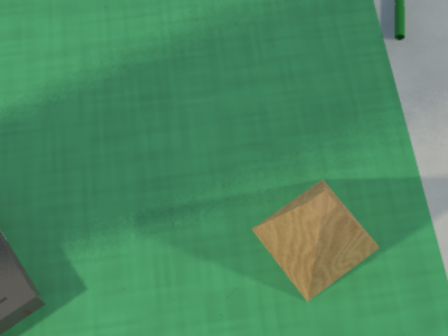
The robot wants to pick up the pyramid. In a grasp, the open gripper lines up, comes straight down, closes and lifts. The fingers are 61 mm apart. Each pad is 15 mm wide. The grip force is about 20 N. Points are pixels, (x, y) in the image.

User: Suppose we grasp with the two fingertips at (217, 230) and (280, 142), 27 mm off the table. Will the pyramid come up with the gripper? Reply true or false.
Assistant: false
